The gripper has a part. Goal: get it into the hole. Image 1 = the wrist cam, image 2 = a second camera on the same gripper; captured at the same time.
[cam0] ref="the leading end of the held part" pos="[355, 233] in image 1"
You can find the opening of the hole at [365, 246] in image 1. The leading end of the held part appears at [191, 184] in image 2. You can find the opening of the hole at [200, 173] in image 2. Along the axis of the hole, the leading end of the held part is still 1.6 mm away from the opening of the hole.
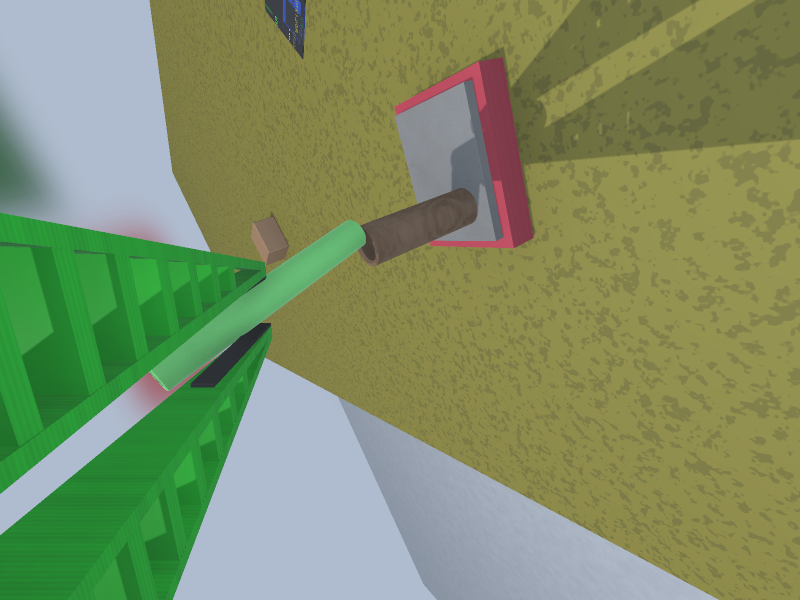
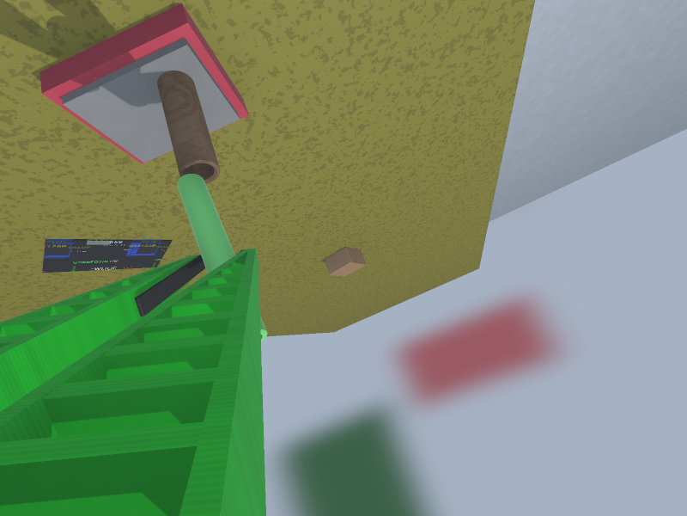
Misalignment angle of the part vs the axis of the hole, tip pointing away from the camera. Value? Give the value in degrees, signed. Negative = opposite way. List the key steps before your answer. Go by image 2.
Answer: If it were straight, the part would be seen about 54° from end-on
It's seen about 39° from end-on
Its tail end leans 54 - 39 = 15° nearer to the camera, so its tip points further from the camera
Answer: 15
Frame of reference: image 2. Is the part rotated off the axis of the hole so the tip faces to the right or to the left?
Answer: left
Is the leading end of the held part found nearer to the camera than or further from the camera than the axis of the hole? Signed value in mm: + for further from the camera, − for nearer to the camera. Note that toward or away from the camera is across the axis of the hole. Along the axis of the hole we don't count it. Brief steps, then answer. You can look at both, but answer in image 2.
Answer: Image 2: tip at [191, 184], hole at [200, 173]
Image 1: tip at [355, 233], hole at [365, 246]
Let g be the gap along the axis, d the offset away from image 2's camera, and s the offset to the right in image 2
s ≈ -4.6 mm
In image 2 it looks 3.6 mm out along the axis: 0.79 g + 0.61 d + 0.01 s = 3.6
In image 1 it looks -6.0 mm across the axis (down is positive): -0.59 d + 0.81 s = -6.0
Solving: g = 1.6 mm, d = 3.9 mm
Answer: 3.9
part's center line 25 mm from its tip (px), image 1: [304, 269]
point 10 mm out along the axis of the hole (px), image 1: [342, 256]
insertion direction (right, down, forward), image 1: [0.80, -0.40, 0.45]
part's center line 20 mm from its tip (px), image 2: [203, 215]
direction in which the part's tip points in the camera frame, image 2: [-0.47, -0.73, 0.50]
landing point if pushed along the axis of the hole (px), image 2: [190, 181]
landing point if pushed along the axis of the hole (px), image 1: [358, 231]
